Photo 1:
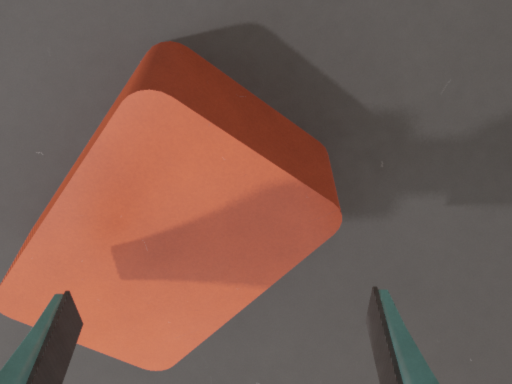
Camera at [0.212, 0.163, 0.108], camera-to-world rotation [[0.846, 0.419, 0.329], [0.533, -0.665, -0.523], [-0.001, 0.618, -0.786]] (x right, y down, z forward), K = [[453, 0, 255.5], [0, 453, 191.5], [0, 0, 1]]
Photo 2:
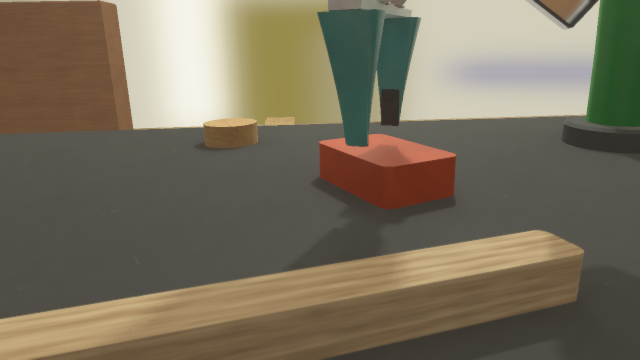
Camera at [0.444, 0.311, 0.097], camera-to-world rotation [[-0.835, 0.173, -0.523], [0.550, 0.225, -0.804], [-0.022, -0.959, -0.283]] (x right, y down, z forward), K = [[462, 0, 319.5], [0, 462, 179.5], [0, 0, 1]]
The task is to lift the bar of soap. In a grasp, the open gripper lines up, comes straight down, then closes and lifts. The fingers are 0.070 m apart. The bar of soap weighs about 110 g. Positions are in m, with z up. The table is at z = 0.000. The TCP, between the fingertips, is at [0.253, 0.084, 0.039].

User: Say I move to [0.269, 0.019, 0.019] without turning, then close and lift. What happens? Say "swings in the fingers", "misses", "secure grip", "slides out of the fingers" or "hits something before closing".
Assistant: misses
